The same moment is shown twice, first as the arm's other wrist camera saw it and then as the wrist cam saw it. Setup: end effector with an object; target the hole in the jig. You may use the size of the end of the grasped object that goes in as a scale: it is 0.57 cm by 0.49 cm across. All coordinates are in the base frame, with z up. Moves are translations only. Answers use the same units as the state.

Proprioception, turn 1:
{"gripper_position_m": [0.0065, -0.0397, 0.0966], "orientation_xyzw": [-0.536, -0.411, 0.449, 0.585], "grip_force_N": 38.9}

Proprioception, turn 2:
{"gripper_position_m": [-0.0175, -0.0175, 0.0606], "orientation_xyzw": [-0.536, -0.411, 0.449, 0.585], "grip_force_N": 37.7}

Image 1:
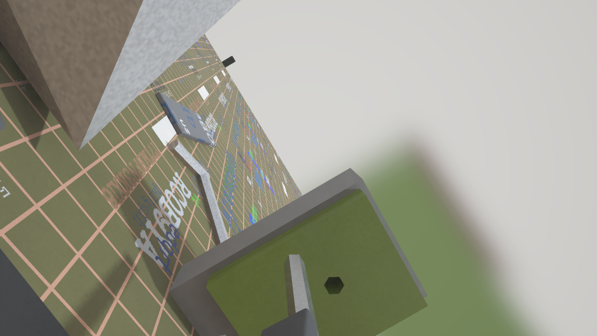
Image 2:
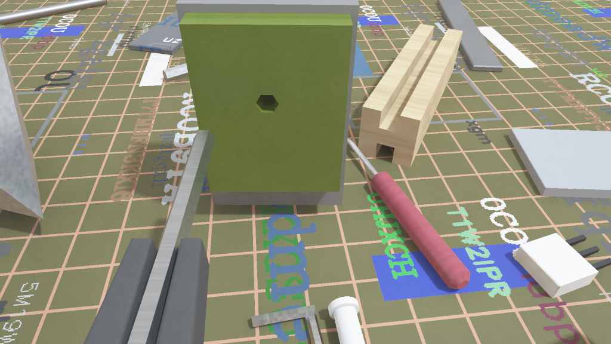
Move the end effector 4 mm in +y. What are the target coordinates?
[-0.0175, -0.0135, 0.0606]
